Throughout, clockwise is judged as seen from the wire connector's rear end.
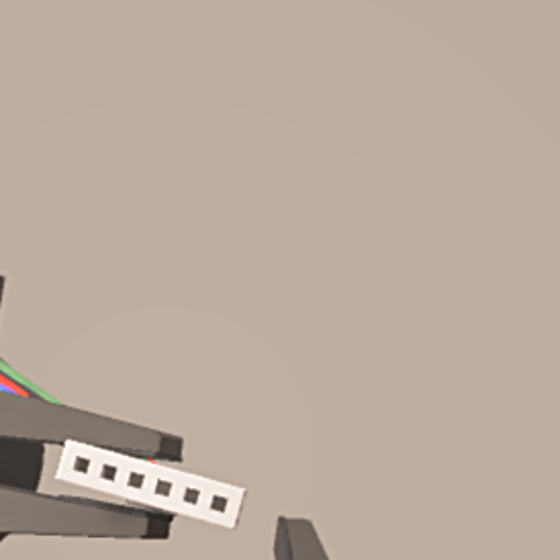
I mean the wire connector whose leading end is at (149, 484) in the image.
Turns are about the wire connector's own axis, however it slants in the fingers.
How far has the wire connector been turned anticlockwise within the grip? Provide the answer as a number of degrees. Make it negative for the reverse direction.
7
